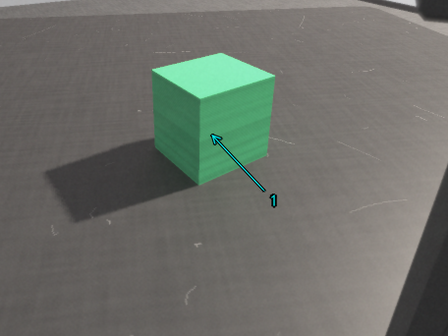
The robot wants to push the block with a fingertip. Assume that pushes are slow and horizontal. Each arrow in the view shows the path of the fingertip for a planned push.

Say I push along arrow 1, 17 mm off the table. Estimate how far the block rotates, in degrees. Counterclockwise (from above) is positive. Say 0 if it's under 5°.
-8
